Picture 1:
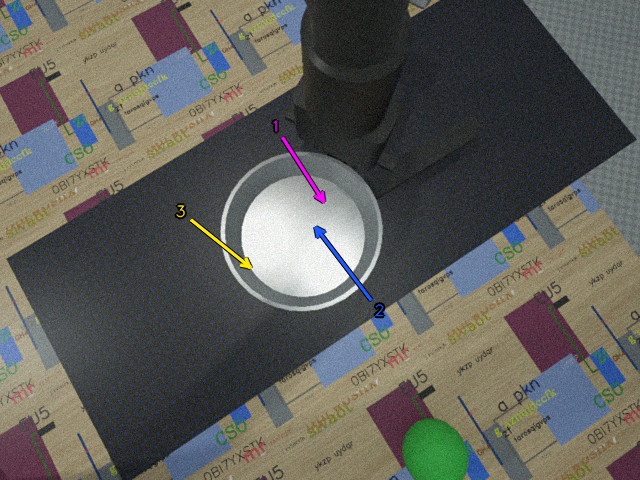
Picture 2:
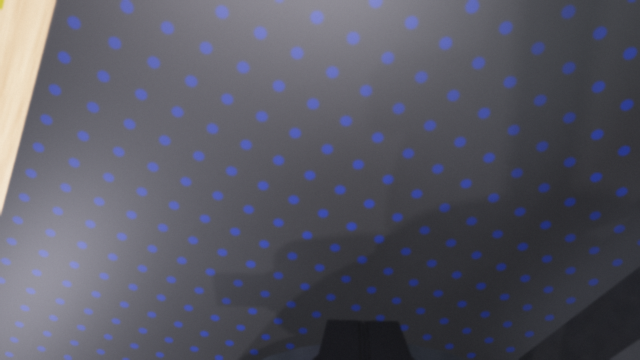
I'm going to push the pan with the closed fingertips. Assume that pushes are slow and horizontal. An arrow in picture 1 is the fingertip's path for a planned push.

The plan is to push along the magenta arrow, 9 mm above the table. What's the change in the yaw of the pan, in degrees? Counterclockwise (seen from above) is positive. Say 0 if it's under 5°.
-31
